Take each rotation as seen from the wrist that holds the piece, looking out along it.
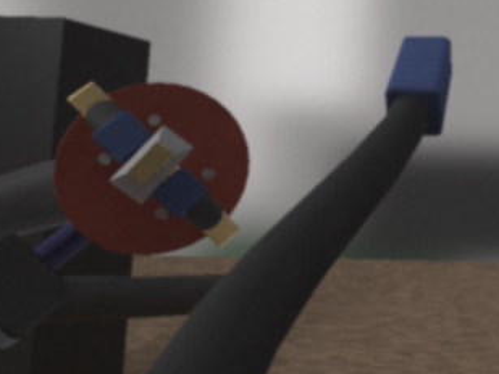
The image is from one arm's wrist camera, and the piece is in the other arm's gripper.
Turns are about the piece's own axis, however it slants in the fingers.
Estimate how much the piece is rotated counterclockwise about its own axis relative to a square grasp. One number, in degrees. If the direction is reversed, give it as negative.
-8.2
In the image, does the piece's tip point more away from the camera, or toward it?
Toward
